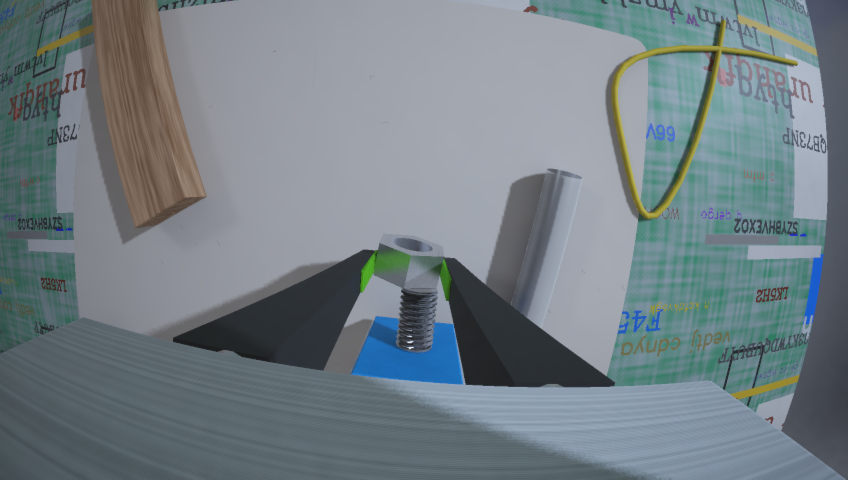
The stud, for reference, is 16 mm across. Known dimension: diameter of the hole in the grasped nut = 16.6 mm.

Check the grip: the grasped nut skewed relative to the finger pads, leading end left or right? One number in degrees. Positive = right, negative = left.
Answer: -7

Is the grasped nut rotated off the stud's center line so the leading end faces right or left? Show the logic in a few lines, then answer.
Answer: Leading end at (405, 275)
10 mm back along its center line: (410, 253)
If it were straight, that would be at (408, 251)
The difference has a component of 2.8 px right
At about 2.46 px/mm, that's 2.8 / 2.46 = 1.1 mm
Its rear end leans asin(1.1 / 10) = 6° that way, so its leading end points left
Answer: Left

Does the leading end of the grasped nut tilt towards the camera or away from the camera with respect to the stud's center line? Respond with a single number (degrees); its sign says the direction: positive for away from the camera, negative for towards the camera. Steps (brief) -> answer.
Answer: If it were straight, the grasped nut would be seen about 78° from end-on
It's seen about 70° from end-on
Its rear end leans 78 - 70 = 8° towards the camera, so its leading end points away from the camera
Answer: 8

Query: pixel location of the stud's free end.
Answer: (420, 287)

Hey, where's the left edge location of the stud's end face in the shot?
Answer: (402, 286)

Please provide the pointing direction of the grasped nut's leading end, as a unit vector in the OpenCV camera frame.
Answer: [-0.21, 0.94, 0.25]

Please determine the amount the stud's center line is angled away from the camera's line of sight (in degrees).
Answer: 76

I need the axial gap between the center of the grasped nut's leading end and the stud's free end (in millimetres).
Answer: 4.6

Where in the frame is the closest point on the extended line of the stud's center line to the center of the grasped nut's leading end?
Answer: (421, 277)

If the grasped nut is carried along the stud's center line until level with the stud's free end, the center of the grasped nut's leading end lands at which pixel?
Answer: (404, 286)
